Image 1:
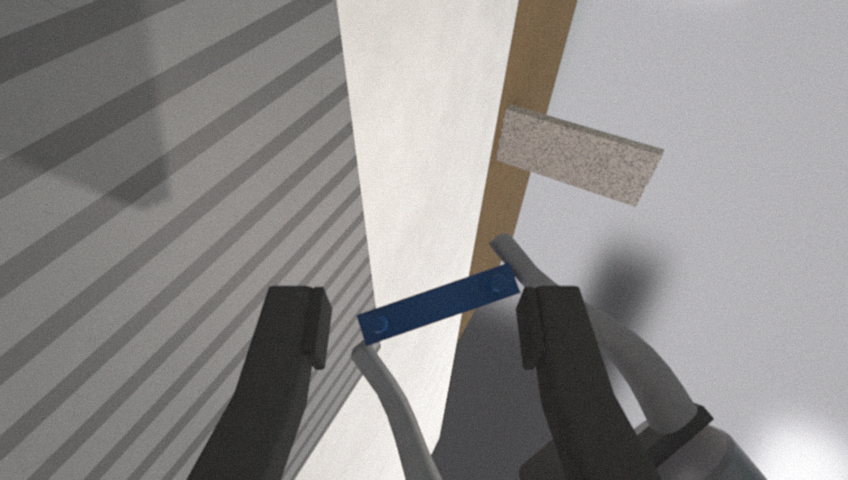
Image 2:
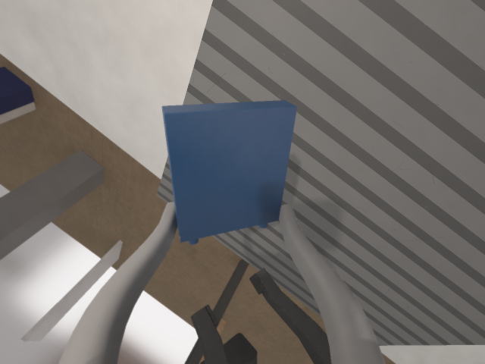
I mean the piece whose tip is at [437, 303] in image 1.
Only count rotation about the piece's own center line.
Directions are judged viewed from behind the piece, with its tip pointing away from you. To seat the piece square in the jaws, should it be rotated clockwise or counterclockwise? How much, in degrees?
19 degrees clockwise

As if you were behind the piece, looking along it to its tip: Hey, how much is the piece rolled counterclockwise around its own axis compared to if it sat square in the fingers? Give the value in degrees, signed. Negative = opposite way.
19
